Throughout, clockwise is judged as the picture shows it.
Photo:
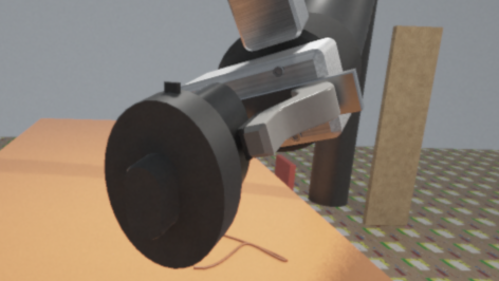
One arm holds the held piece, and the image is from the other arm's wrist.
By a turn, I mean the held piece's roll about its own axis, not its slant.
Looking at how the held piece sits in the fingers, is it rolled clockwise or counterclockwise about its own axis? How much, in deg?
18° clockwise
